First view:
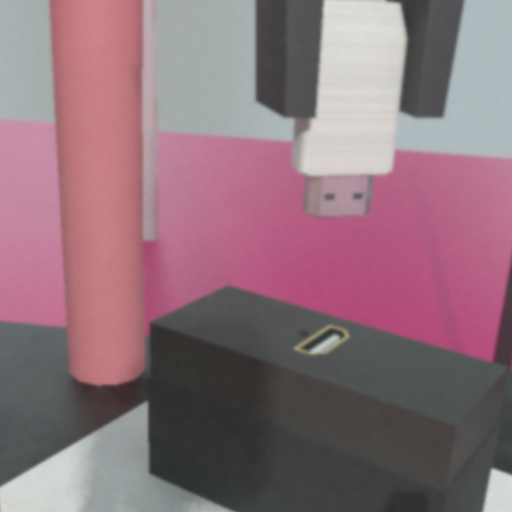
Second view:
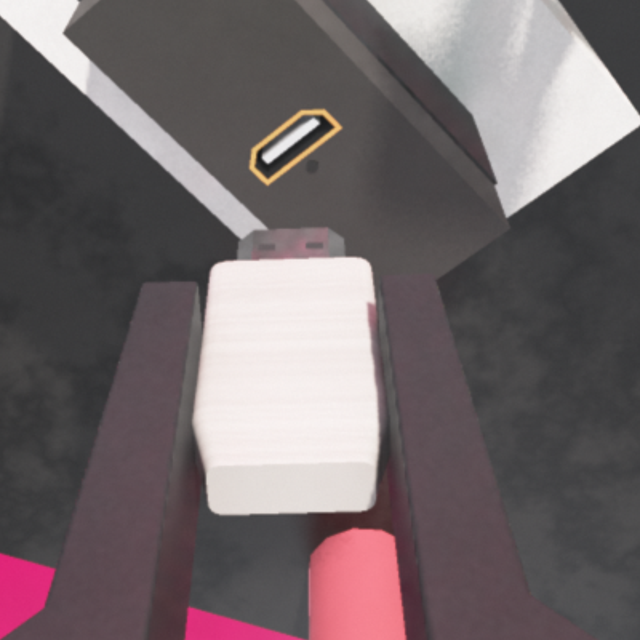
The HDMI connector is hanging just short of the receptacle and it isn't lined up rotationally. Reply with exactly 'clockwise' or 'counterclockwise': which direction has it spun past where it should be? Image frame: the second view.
clockwise

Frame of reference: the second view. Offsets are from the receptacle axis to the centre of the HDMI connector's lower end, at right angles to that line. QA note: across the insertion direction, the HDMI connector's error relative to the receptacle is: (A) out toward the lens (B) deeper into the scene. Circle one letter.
A

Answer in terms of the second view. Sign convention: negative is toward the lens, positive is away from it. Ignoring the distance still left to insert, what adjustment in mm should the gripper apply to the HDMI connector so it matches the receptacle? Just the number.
2
